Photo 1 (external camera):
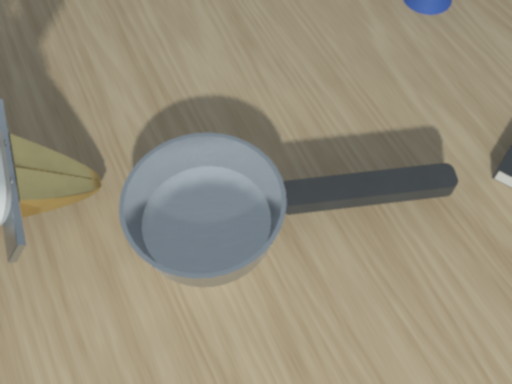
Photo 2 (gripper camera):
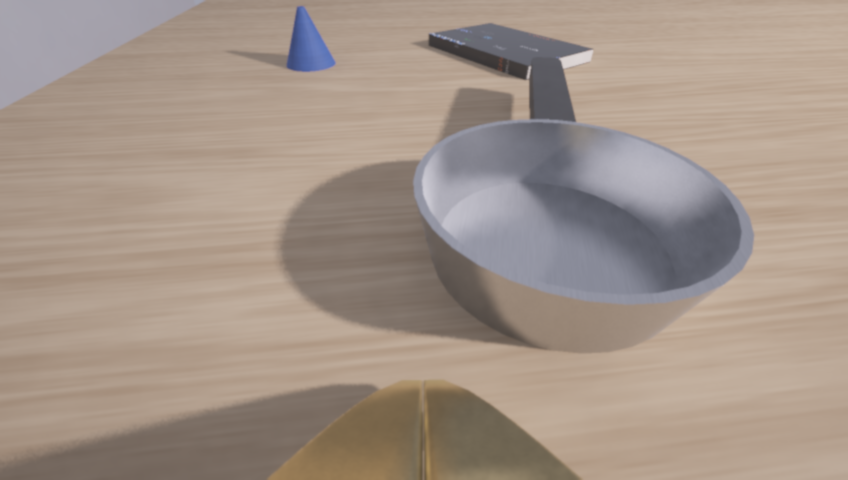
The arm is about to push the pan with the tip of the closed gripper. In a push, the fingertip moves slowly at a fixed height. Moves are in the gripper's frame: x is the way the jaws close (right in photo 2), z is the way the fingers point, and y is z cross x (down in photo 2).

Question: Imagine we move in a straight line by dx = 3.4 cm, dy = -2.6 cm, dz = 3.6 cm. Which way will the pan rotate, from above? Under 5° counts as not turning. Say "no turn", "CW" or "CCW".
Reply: no turn
